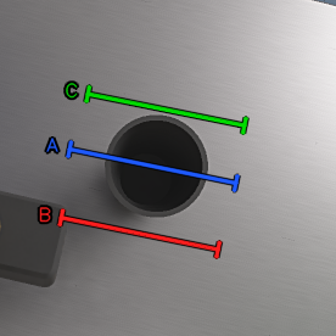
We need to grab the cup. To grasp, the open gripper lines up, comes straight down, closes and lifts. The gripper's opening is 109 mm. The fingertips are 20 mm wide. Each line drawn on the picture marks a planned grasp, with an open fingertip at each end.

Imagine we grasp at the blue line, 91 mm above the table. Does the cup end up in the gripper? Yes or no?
Yes
